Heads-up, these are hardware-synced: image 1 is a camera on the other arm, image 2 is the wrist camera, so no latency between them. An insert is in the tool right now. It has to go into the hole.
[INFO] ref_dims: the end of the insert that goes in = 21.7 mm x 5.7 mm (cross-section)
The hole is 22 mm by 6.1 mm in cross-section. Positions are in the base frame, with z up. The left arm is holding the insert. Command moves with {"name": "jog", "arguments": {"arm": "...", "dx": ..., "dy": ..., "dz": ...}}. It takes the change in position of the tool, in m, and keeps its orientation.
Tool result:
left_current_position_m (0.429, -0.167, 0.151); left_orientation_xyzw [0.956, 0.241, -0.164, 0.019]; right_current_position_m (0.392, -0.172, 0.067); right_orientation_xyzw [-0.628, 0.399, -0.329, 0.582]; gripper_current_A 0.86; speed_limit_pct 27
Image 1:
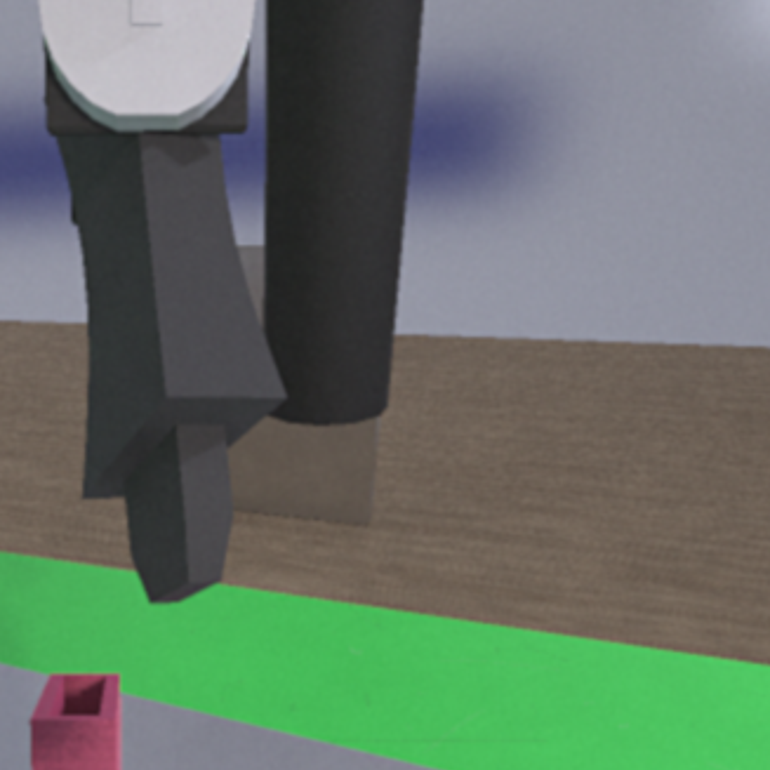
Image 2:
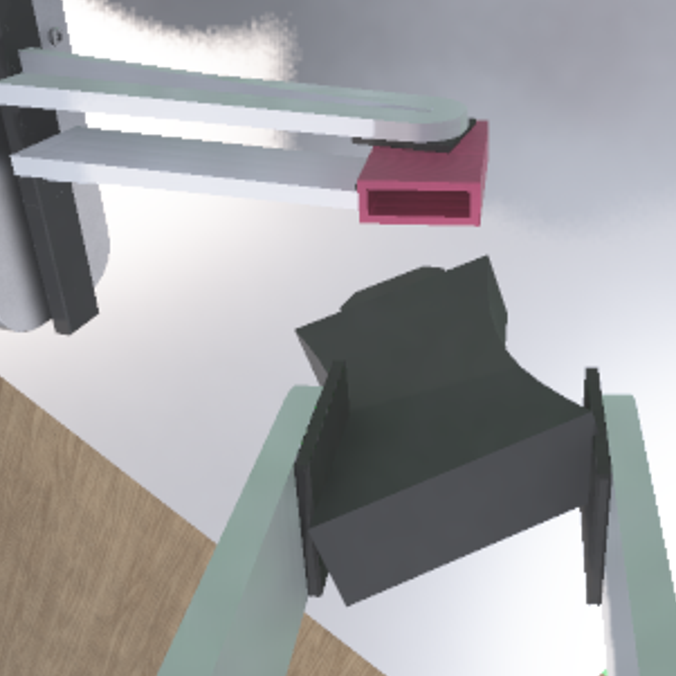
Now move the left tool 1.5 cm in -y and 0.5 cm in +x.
{"name": "jog", "arguments": {"arm": "left", "dx": 0.005, "dy": -0.015, "dz": 0.000}}
